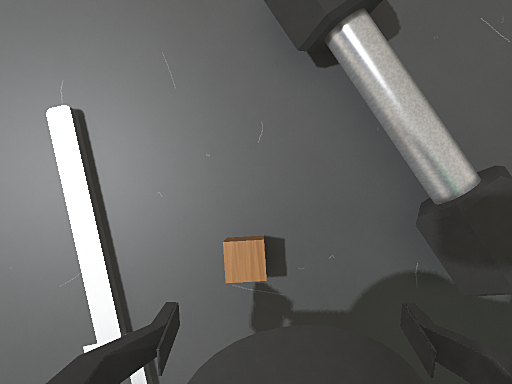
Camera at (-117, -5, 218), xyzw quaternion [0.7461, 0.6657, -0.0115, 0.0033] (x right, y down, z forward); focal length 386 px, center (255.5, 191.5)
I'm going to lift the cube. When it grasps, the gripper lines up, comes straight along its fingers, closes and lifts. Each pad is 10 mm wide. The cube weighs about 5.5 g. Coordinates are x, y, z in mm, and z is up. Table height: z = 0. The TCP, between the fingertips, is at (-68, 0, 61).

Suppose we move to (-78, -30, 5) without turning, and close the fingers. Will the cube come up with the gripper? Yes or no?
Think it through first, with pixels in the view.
Open fingertips: (146, 270) and (308, 270)
Their height above the table: 5 mm
Way in: clear.
The fingers overlap it by 16 mm from their tips.
Width at the pads: 21 mm
Once gripped, the pads press on it head-on.
Weight: about 5.5 g
Center of mass: (245, 258)
The pads can hold that.
Answer: Yes
